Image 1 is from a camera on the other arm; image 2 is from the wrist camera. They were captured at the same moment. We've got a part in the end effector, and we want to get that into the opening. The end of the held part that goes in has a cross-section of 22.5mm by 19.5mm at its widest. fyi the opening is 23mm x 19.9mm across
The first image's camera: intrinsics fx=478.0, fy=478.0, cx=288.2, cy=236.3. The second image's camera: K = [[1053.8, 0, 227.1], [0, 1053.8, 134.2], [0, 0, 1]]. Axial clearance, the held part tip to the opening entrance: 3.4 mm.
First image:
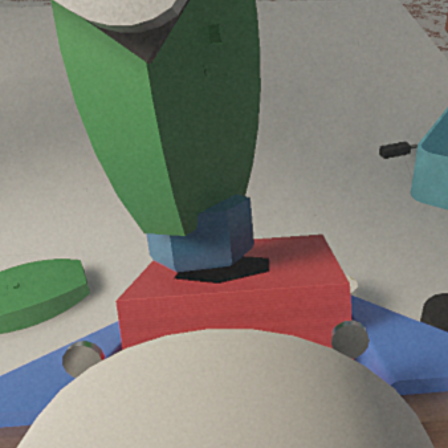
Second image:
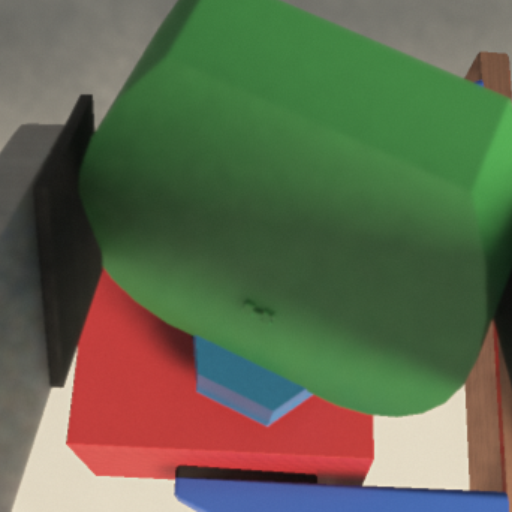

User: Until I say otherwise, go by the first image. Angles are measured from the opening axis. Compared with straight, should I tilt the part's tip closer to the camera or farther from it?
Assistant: Closer to the camera.

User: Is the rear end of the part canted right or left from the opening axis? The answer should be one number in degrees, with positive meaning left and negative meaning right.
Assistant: +1

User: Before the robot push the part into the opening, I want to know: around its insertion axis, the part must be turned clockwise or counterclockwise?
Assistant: Counterclockwise

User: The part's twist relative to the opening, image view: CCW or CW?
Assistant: CW

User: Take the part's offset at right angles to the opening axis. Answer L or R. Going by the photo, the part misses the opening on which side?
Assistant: L

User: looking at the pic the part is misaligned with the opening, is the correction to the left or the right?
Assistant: to the right
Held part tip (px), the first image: (203, 254)
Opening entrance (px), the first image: (223, 267)
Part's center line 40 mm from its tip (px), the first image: (179, 57)
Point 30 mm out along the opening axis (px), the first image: (210, 127)
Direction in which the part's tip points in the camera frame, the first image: [0.06, 0.95, 0.30]
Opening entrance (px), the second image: (261, 330)
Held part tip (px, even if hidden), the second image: (259, 350)
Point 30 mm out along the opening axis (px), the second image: (258, 262)
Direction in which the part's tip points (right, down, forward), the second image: [-0.05, 0.45, 0.89]
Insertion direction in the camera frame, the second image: [0.04, 0.45, 0.89]
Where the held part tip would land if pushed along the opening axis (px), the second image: (259, 357)
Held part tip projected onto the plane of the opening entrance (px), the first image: (205, 269)

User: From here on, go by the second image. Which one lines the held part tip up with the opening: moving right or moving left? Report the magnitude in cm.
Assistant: Right, 0.05 cm
